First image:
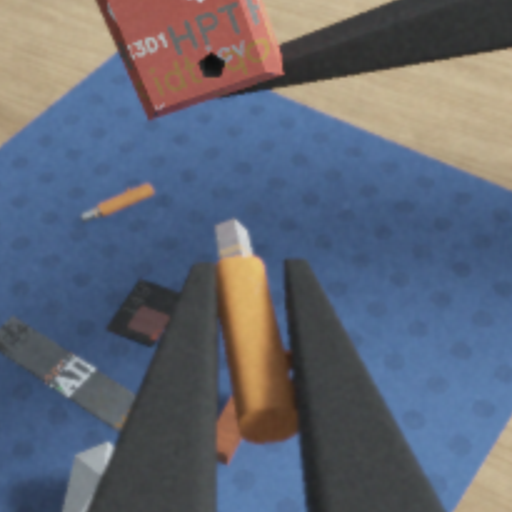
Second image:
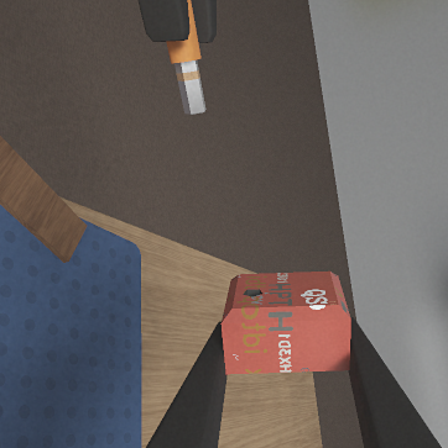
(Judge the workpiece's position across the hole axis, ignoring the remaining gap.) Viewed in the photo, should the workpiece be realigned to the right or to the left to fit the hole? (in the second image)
Right

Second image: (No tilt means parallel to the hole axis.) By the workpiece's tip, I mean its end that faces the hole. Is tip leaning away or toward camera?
away

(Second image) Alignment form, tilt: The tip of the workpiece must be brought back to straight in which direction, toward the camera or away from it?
The tip must be brought back 4° toward the camera.

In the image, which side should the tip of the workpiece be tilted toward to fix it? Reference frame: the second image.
Left

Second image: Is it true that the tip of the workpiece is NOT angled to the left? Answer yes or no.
yes

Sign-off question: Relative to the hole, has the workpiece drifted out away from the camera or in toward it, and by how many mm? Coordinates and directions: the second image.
Out away from the camera, 1.7 mm

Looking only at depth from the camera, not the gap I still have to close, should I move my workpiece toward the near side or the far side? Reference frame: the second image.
Toward the near side.

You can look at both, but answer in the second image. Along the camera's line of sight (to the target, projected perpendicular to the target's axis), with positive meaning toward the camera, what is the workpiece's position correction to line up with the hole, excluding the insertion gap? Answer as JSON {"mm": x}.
{"mm": 1.7}
